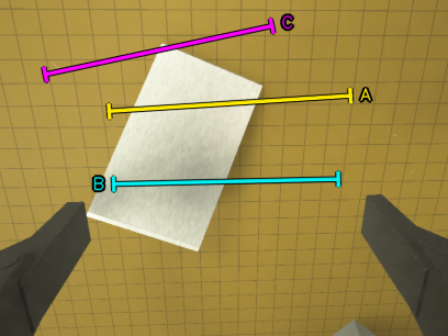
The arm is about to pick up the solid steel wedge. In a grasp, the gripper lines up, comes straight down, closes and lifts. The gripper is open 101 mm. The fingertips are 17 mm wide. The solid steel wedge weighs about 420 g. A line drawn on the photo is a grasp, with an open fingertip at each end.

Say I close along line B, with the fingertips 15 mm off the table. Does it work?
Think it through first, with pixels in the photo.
Open fingertips: [113, 184] and [338, 179]
Way in: a finger hits the solid steel wedge at [102, 220].
Answer: No
